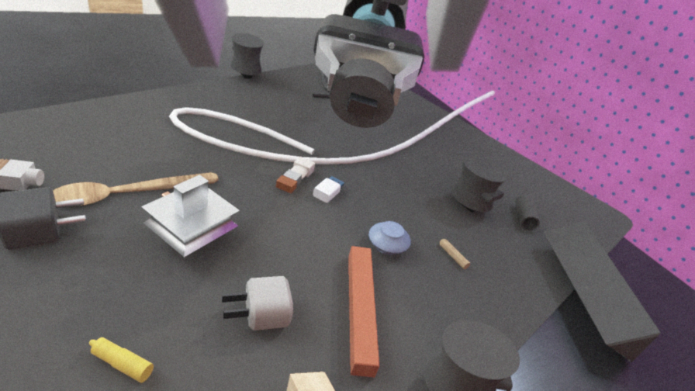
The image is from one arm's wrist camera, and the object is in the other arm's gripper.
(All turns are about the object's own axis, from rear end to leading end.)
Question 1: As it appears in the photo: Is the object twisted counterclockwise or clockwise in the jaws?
clockwise

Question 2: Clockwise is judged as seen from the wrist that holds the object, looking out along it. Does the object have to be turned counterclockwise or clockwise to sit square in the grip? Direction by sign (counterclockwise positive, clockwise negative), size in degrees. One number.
-6
